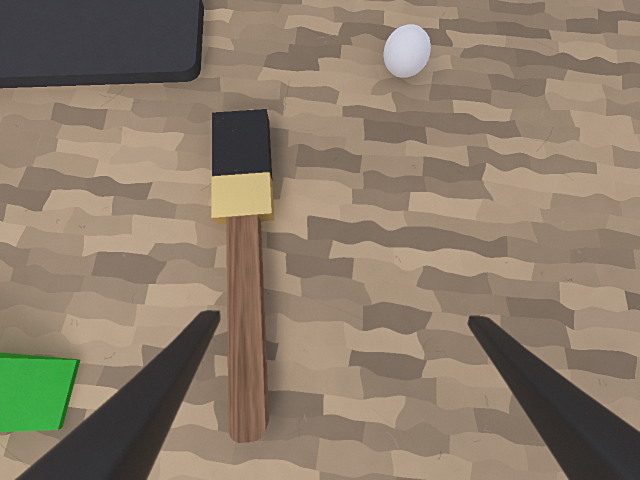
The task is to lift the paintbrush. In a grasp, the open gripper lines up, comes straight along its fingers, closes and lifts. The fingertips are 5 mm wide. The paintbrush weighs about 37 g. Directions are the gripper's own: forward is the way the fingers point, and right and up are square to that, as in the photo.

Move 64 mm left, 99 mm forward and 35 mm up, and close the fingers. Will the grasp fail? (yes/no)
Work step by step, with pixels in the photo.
Open fingertips: (159, 170) and (302, 174)
Their height above the table: 9 mm
Way in: clear.
The fingers overlap it by 7 mm from their tips.
Width at the pads: 35 mm
Once gripped, the pads press on it about 10° from head-on.
Weight: about 37 g
Center of mass: (244, 232)
The pads can hold that.
Answer: no

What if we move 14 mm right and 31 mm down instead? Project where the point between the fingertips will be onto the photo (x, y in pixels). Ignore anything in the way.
(376, 386)

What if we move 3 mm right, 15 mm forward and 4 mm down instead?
(347, 303)

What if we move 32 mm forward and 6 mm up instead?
(339, 265)

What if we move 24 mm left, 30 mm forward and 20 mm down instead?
(286, 315)

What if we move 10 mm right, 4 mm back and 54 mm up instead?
(393, 160)

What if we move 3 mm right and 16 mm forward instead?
(348, 294)

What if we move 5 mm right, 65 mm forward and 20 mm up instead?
(346, 213)
